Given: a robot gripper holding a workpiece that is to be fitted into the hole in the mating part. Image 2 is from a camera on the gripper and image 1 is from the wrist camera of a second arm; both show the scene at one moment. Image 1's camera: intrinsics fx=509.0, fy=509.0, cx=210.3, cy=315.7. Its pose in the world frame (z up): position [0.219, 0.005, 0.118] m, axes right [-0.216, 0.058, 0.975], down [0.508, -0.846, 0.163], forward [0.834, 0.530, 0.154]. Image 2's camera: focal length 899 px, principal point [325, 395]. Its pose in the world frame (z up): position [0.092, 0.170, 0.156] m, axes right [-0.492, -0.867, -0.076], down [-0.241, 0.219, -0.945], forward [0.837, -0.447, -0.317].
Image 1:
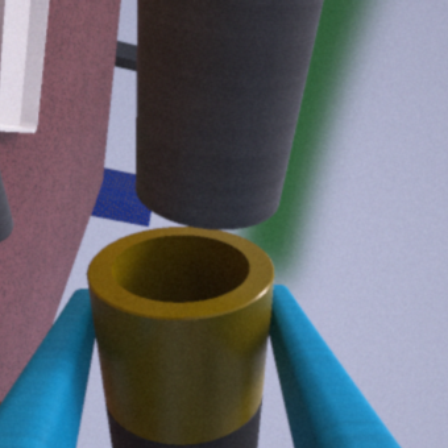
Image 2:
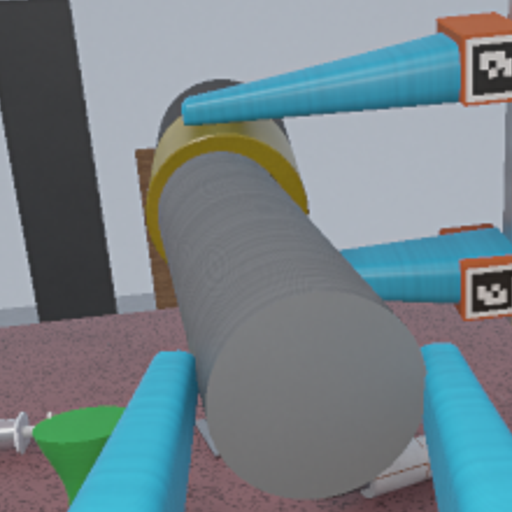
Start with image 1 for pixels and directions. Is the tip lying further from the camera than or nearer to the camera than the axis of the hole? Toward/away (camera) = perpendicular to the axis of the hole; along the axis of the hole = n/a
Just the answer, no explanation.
further
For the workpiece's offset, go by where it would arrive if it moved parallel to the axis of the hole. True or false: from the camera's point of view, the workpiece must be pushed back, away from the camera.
False
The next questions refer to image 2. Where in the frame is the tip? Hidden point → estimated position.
[221, 216]
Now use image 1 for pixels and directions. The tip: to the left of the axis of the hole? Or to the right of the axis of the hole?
right
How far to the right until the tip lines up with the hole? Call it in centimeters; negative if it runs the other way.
-0.60
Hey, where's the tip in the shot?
[207, 191]
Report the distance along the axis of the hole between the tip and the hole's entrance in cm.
1.70 cm
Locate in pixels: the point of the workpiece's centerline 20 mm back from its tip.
[219, 93]
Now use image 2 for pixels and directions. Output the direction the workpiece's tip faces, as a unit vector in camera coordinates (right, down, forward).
[-0.22, -0.40, 0.89]
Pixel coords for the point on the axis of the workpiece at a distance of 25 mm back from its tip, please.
[235, 242]
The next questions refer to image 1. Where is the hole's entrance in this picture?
[181, 265]
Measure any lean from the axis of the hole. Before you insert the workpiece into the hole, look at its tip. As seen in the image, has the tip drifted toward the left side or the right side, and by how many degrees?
The left side, 5 degrees
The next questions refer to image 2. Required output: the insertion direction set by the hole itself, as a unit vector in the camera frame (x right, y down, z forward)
[-0.12, -0.50, 0.86]
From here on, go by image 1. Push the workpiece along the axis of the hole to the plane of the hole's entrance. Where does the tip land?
[207, 262]
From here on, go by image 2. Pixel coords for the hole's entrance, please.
[228, 216]
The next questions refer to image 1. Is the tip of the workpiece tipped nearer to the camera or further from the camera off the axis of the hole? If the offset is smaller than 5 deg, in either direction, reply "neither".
further
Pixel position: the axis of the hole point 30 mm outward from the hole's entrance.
[178, 129]
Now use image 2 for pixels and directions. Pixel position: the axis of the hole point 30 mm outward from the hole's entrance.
[231, 258]
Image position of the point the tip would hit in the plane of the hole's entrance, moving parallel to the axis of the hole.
[220, 194]
